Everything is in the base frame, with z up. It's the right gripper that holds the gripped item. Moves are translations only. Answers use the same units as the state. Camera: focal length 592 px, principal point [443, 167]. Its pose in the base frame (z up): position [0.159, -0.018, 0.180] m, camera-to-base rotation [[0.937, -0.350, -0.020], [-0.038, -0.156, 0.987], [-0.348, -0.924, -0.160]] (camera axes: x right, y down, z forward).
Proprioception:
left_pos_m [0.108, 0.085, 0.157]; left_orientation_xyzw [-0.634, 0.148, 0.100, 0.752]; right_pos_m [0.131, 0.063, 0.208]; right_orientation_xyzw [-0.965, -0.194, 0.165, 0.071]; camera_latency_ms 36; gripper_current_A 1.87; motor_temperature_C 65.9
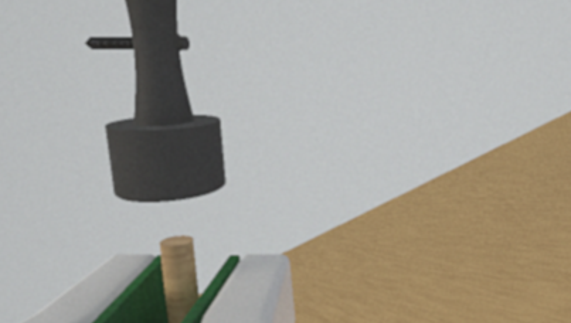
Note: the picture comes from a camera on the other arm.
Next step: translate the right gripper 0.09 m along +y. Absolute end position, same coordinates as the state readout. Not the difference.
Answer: [0.131, 0.153, 0.208]
